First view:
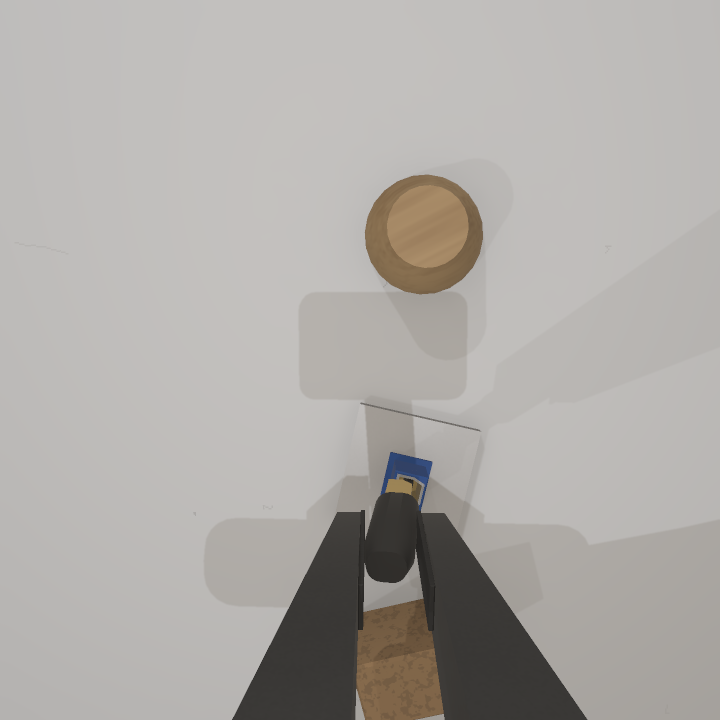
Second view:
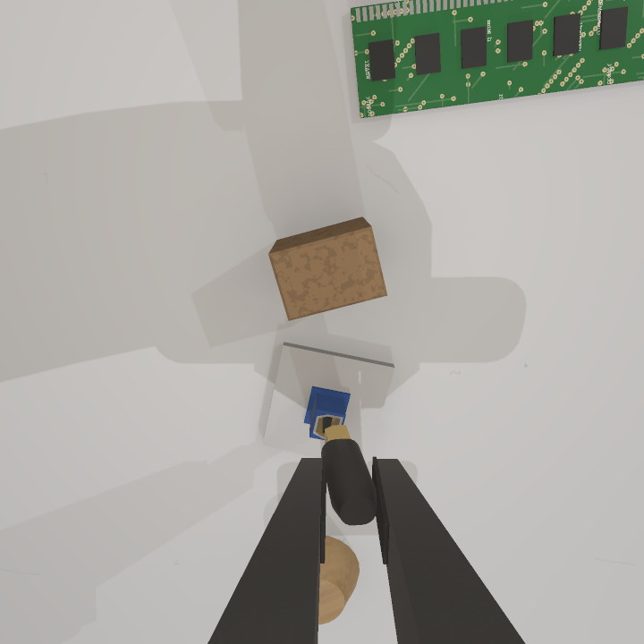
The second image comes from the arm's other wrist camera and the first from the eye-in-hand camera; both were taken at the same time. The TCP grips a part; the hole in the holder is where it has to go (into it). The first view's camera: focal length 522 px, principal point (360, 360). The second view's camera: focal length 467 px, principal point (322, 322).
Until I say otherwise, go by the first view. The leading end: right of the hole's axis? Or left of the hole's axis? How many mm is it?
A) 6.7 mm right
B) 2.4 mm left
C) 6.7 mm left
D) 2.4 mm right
B

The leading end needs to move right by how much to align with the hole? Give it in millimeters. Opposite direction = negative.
2.4

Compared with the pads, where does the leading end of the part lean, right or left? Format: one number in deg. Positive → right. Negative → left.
8

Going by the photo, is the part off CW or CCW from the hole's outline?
It's off 12° CCW.

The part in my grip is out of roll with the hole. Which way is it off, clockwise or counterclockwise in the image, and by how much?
Counterclockwise, by 12°.

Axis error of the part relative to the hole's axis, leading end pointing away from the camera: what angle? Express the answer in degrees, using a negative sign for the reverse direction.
-4

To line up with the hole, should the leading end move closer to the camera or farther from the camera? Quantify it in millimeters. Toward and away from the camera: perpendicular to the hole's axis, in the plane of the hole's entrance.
1.5 mm farther

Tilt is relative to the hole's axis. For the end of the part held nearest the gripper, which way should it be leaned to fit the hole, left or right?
right

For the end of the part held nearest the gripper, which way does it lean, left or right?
left
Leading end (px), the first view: (400, 491)
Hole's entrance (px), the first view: (408, 491)
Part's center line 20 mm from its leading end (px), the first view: (394, 521)
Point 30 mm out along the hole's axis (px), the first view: (413, 529)
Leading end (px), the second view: (335, 435)
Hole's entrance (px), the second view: (327, 427)
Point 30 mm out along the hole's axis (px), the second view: (329, 480)
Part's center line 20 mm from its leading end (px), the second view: (344, 465)
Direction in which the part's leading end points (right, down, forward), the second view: [-0.11, -0.23, 0.97]
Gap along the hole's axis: 3.6 mm
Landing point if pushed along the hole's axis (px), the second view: (334, 430)
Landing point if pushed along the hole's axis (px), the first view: (400, 487)
